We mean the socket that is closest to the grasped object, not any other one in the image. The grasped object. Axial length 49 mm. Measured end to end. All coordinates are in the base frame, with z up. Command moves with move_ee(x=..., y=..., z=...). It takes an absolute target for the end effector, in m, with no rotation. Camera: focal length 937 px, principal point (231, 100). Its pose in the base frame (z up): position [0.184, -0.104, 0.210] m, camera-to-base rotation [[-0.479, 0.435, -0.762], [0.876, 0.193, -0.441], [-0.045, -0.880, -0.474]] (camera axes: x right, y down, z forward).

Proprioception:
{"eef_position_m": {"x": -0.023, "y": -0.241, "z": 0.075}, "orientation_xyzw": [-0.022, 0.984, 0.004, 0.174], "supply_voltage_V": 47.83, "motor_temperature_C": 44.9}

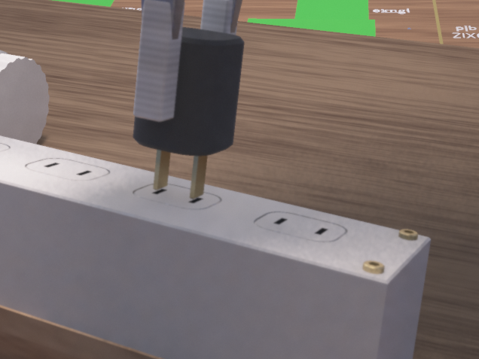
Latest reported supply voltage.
47.83 V

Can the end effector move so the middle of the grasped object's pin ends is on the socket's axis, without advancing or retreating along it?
move_ee(x=-0.023, y=-0.241, z=0.075)

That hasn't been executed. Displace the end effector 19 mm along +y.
move_ee(x=-0.023, y=-0.222, z=0.075)
